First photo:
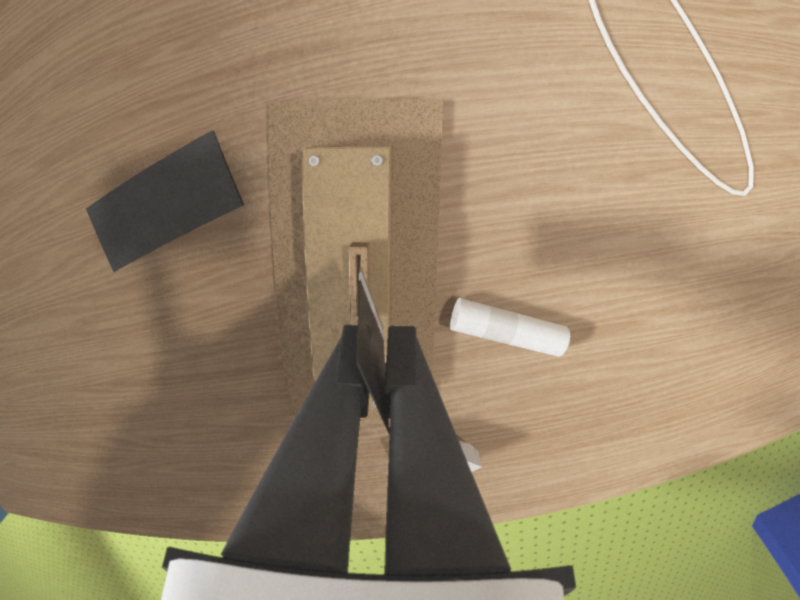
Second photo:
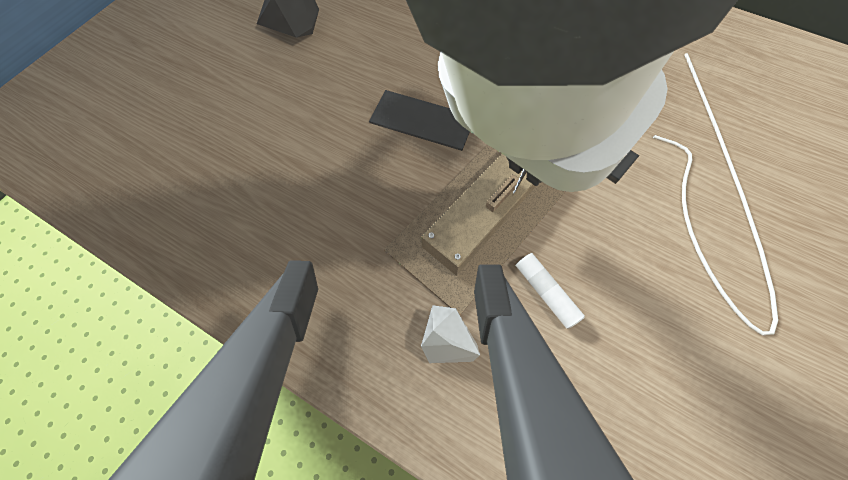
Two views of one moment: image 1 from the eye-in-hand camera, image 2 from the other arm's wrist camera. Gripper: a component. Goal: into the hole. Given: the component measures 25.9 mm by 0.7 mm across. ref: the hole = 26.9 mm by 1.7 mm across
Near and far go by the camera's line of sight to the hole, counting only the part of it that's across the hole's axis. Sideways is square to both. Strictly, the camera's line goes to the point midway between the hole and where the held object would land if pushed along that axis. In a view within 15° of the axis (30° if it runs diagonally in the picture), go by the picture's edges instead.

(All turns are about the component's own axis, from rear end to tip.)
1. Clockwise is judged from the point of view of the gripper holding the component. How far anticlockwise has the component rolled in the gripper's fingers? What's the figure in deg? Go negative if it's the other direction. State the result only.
17
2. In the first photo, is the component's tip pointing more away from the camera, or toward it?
away
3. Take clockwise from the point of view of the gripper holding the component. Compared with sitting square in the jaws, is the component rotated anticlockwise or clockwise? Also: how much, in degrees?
17° anticlockwise
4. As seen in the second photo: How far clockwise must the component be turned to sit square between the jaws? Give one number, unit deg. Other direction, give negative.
17
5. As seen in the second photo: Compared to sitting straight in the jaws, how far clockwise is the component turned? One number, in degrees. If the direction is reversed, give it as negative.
-17
